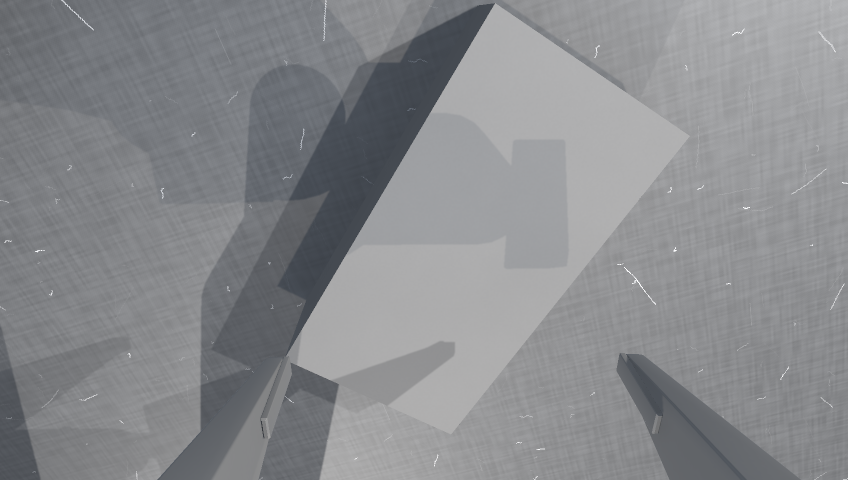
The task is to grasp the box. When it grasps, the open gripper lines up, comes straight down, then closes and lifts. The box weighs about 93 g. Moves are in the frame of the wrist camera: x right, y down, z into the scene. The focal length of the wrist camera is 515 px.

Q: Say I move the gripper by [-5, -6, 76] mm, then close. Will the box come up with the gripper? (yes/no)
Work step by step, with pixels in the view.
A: Open fingertips: [327, 304] and [532, 302]
Their height above the table: 11 mm
Way in: a finger hits the box at [310, 343].
Answer: no

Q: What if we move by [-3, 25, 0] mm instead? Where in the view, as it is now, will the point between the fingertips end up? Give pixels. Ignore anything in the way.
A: [444, 463]

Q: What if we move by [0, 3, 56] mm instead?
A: [445, 333]
